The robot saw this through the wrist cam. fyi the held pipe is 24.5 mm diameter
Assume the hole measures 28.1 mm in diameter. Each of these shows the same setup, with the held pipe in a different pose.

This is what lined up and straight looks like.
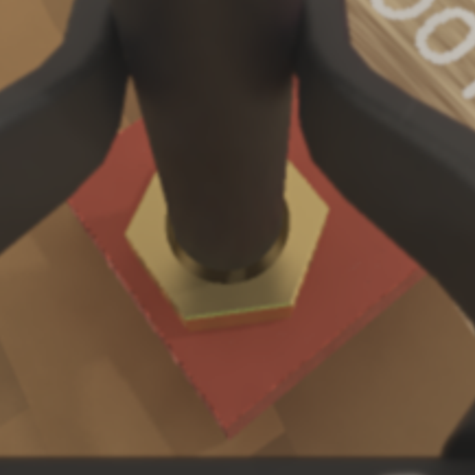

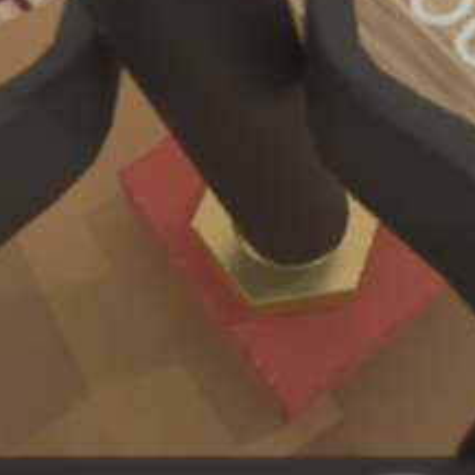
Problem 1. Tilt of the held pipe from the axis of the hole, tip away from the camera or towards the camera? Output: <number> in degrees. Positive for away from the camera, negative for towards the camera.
+3
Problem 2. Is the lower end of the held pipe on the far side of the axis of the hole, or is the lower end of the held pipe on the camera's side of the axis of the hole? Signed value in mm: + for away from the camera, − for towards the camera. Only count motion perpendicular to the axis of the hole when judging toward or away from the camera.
-4.4
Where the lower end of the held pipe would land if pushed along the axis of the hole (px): (291, 228)
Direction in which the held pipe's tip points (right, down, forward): [0.18, 0.48, 0.86]
